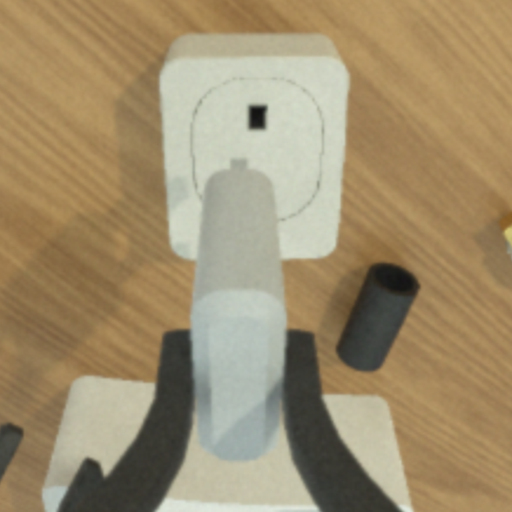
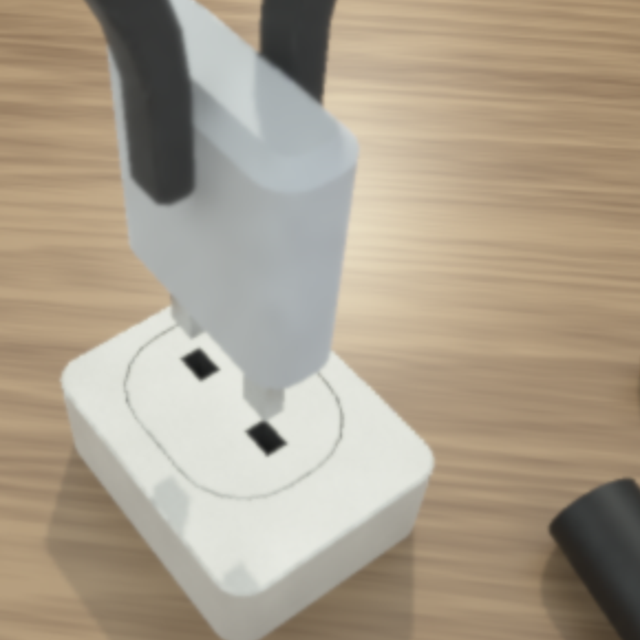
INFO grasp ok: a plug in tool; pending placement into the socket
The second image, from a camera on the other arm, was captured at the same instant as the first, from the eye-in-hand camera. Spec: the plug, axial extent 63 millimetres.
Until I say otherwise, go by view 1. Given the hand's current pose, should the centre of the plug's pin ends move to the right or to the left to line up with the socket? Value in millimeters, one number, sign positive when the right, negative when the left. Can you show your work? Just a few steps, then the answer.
Leading end at (238, 208), socket at (257, 154)
Gap along the axis ≈ 20.8 mm
Pushed straight in, it lands at (238, 169)
Its miss has a component of 18.9 px to the left
Scale that way ≈ 3.61 px/mm
Offset = 18.9 / 3.61 = 5.2 mm
Answer: +5.2

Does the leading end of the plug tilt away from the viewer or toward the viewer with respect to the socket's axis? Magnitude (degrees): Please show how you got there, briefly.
Leading end at (238, 208)
50 mm back along its center line: (238, 347)
If it were straight, that would be at (239, 347)
The difference has a component of 0.0 px away from the viewer
At about 3.88 px/mm, that's 0.0 / 3.88 = 0.0 mm
Its back end leans asin(0.0 / 50) = 0° that way
Answer: 0 degrees

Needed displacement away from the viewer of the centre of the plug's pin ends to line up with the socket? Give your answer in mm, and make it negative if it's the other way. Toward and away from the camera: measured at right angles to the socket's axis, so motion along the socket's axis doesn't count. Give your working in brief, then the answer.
View 1: leading end at (238, 208), socket at (257, 154)
View 2: leading end at (225, 364), socket at (232, 399)
Let g be the gap along the axis, d the offset away from view 1's camera, and s the offset to the right in view 1
s ≈ -5.2 mm
In view 1 it looks 13.1 mm out along the axis: 0.44 g + 0.9 d + 0.03 s = 13.1
In view 2 it looks 6.3 mm out along the axis: 0.57 g - 0.64 d + 0.51 s = 6.3
Solving: g = 20.8 mm, d = 4.6 mm
Answer: -4.6

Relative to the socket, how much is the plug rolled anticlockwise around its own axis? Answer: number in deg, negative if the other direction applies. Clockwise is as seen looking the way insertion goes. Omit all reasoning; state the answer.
-1

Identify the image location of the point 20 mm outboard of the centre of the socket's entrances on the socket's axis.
(259, 189)

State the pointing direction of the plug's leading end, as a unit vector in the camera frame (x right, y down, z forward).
[0.00, -0.39, 0.92]

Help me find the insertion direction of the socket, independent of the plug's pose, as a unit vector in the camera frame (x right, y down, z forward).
[0.00, -0.39, 0.92]

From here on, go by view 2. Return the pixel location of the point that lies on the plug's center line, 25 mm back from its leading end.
(225, 269)

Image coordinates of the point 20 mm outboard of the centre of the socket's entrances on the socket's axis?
(232, 337)

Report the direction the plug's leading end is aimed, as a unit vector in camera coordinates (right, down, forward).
[0.03, 0.55, 0.84]

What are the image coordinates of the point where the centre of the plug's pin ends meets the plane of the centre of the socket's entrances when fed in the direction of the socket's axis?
(225, 428)

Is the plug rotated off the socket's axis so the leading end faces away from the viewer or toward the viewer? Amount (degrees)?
0 degrees
